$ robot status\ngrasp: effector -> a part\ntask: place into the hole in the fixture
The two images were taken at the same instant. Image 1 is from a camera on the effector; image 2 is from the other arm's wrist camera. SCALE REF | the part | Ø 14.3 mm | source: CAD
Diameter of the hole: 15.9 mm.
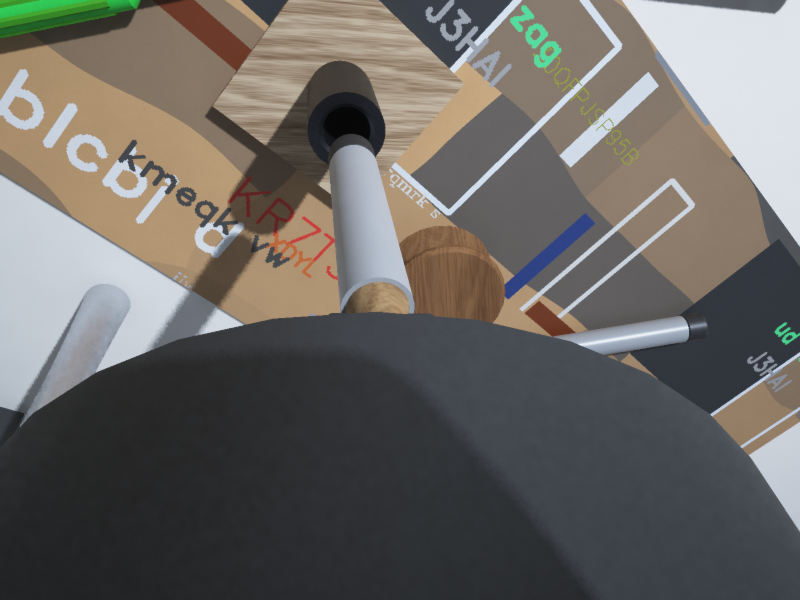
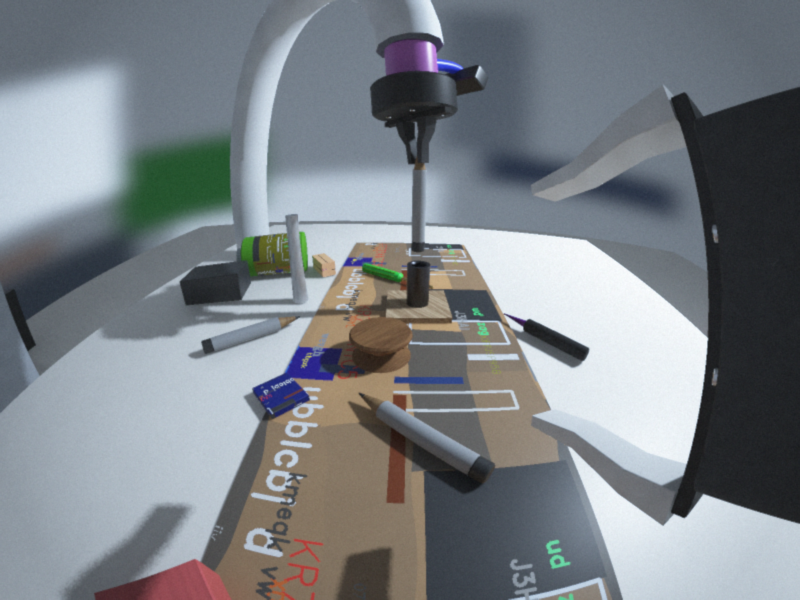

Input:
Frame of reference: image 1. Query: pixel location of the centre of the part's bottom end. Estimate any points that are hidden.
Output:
(351, 155)

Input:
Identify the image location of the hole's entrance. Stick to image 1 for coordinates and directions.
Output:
(346, 131)

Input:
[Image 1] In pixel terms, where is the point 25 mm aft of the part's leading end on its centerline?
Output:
(356, 186)

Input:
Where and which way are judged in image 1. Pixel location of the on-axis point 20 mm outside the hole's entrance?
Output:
(350, 152)

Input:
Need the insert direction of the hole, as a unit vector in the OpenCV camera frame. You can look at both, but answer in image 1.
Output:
[-0.13, -0.54, 0.83]

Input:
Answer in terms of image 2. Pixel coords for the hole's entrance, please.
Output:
(418, 264)

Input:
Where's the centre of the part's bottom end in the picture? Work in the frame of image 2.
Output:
(417, 250)

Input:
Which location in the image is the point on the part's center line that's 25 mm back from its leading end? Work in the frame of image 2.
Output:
(418, 227)

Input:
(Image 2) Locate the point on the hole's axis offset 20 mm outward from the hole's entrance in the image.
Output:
(419, 246)

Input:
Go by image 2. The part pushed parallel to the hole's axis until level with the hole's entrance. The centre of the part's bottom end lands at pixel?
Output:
(417, 264)

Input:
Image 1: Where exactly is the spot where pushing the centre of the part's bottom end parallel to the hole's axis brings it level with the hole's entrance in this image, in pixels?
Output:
(348, 139)

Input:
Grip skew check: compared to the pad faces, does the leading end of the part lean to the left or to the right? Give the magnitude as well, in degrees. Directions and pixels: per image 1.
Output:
6° left

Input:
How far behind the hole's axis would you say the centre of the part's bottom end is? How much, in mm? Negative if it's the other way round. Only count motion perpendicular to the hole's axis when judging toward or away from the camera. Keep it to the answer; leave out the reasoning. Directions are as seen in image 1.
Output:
2

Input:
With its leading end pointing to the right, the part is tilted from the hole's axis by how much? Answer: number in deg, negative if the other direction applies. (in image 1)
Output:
0

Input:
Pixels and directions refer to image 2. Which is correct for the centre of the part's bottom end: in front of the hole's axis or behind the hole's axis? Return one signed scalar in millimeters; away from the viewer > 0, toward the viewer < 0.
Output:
-2
